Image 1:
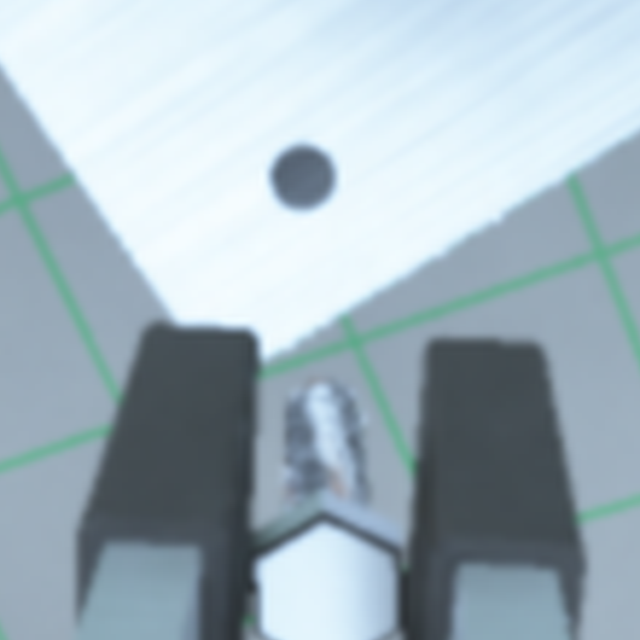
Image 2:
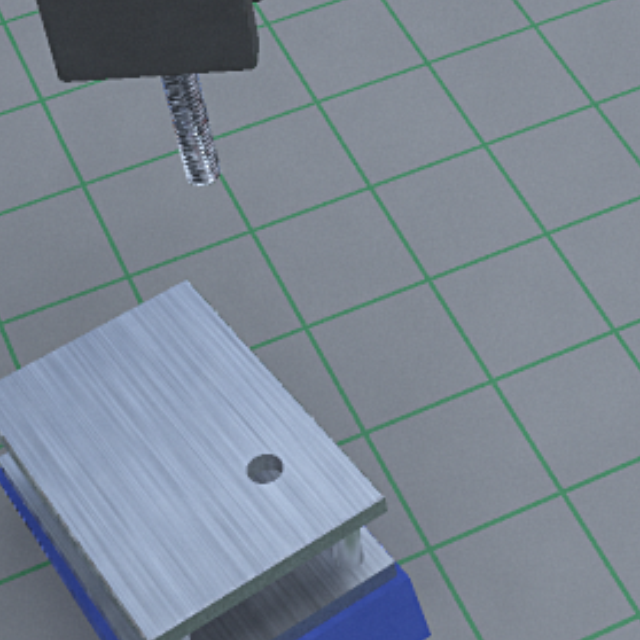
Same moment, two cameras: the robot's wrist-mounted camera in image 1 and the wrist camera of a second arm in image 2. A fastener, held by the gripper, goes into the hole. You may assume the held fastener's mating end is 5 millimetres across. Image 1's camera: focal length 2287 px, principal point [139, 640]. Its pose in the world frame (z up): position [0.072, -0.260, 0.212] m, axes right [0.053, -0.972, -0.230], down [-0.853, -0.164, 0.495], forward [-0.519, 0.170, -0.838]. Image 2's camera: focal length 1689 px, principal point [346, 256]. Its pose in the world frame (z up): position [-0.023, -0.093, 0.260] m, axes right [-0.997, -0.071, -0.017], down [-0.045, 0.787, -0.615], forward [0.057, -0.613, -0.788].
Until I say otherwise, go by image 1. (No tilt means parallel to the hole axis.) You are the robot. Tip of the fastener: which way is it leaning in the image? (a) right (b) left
b

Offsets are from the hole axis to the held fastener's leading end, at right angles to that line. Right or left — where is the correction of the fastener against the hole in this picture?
Left

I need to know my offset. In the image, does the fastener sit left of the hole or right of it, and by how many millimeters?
Right of it, 3.4 mm

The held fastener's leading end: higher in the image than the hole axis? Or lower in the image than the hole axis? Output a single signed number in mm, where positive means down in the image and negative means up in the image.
0.0

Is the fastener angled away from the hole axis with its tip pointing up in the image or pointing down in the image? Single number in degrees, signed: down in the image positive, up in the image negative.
1

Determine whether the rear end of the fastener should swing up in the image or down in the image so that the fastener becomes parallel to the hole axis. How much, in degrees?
down, 1°

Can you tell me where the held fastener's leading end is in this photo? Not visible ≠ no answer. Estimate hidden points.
[323, 415]

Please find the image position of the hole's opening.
[303, 178]

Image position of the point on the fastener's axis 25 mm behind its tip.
[327, 565]

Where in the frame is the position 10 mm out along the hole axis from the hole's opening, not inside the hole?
[298, 207]

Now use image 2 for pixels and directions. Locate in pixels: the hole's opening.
[264, 468]

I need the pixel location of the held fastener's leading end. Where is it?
[204, 175]

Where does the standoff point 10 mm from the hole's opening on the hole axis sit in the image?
[255, 429]

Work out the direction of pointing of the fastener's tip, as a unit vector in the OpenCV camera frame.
[0.13, 0.73, 0.67]

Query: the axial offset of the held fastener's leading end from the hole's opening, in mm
60.9 mm

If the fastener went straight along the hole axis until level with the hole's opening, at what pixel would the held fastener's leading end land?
[265, 452]

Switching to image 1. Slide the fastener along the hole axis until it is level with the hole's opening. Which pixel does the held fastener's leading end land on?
[342, 179]

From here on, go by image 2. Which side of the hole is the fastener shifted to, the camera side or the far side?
The far side, 3.4 mm.

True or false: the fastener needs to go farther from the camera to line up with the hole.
False
